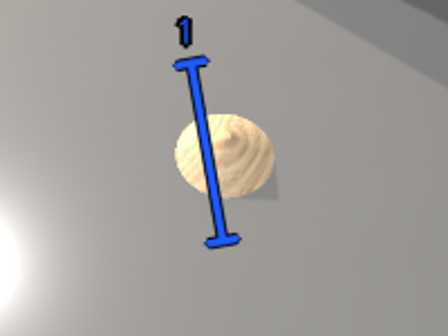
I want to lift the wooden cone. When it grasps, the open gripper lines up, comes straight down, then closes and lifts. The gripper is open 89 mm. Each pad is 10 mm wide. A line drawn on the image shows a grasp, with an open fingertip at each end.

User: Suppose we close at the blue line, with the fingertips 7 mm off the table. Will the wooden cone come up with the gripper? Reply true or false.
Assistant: false
